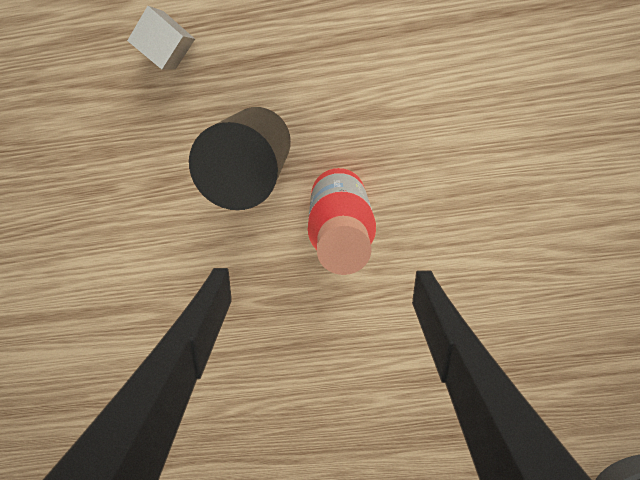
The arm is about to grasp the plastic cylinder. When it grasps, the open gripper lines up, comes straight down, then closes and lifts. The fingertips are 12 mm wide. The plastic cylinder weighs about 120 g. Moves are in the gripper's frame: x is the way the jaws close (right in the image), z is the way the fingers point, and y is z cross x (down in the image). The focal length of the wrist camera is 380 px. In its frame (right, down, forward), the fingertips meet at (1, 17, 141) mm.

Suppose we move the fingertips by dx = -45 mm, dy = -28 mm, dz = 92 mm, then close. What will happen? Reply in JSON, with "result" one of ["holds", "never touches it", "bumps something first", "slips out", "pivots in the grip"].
{"result": "holds"}

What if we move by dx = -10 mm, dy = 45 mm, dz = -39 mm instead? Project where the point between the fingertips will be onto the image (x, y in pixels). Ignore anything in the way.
(290, 467)

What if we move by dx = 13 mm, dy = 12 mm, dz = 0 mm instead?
(356, 313)

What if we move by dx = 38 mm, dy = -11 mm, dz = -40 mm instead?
(468, 331)

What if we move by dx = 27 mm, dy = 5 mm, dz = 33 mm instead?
(380, 258)

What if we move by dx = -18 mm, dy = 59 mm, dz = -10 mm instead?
(275, 420)

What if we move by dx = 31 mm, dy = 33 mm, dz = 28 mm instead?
(387, 315)

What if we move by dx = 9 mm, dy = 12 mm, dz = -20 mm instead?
(346, 347)
